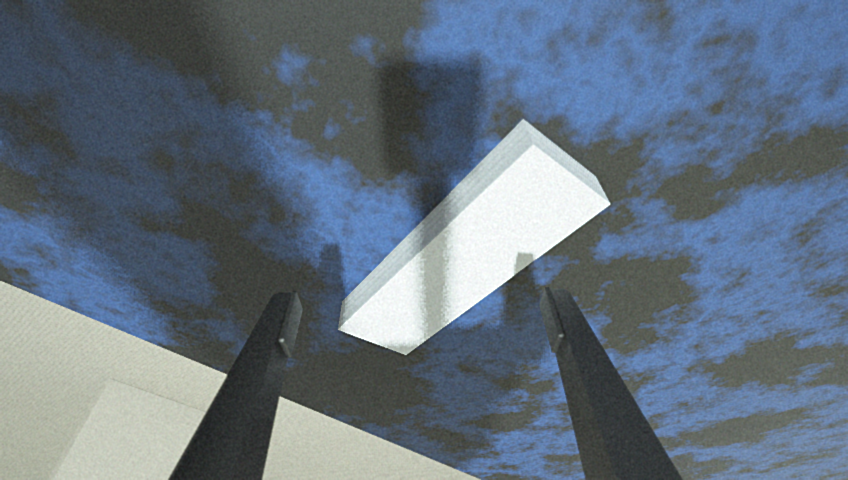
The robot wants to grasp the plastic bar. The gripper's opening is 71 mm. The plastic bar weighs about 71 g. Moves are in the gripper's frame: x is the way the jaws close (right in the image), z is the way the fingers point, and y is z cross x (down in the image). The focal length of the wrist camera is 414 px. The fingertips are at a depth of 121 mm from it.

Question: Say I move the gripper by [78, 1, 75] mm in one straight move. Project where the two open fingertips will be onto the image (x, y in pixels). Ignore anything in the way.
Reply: [517, 157] and [683, 155]

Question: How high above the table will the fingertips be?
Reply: -23 mm

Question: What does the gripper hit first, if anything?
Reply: The plastic bar

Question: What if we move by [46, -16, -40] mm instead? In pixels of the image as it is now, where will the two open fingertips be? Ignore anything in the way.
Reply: [478, 409] and [837, 402]
